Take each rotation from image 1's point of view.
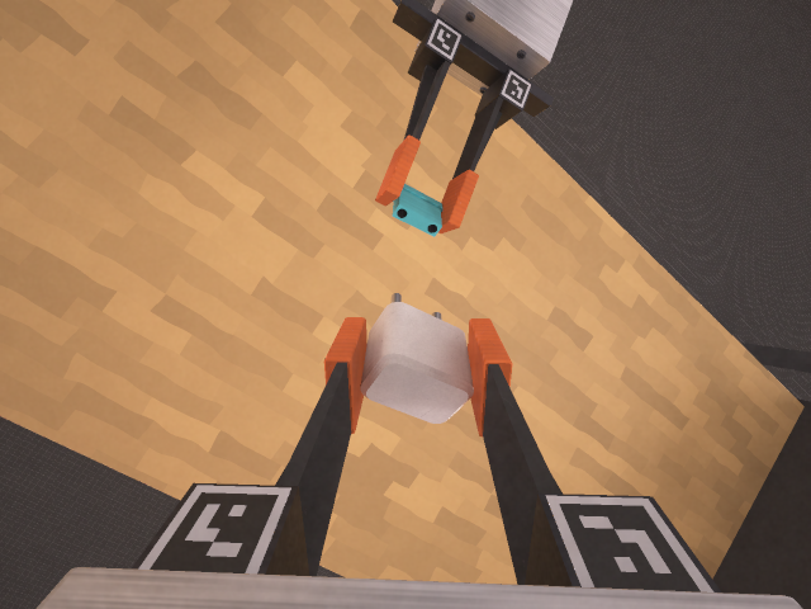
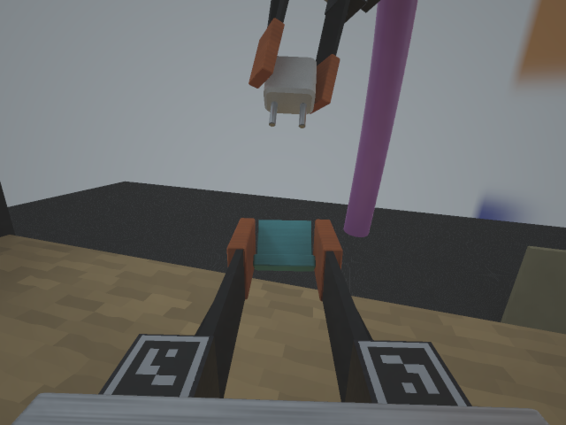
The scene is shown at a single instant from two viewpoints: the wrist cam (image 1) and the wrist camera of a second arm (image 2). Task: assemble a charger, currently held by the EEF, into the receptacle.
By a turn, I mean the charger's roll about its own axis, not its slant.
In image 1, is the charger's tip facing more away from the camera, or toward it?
away
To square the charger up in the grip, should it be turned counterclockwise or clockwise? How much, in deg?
counterclockwise, 30 deg
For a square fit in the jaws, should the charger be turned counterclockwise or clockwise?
counterclockwise
